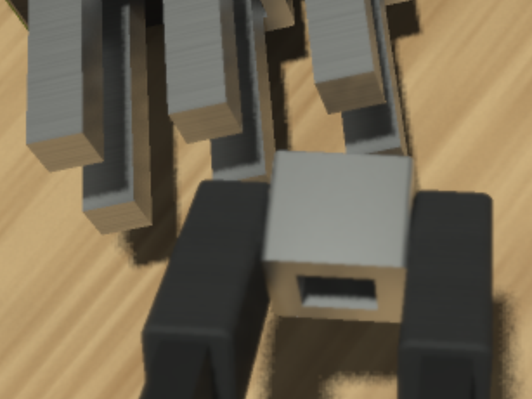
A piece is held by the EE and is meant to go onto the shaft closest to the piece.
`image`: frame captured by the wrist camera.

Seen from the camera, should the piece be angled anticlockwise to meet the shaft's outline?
Yes
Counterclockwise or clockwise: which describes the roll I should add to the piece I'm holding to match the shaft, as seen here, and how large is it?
Counterclockwise, 9°.
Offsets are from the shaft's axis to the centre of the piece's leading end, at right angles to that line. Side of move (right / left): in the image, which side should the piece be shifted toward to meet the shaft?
Right
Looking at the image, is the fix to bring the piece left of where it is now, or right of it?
The fix is to bring it right.
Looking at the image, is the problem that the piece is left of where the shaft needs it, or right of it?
It's left of it.
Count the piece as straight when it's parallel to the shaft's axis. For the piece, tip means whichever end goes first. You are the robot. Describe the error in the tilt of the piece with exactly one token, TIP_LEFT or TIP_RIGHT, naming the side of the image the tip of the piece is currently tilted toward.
TIP_RIGHT
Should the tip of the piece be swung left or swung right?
It should be swung left.
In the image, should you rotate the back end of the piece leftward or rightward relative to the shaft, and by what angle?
Rightward, 11°
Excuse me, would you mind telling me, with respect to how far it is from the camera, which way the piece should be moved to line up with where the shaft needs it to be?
Farther from the camera
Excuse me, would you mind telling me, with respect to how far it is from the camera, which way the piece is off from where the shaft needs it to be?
Too near the camera
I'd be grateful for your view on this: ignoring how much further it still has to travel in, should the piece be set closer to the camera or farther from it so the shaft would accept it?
farther
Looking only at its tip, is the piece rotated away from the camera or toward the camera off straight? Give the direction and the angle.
Toward the camera, 2°
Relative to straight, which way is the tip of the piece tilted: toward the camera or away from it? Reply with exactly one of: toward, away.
toward
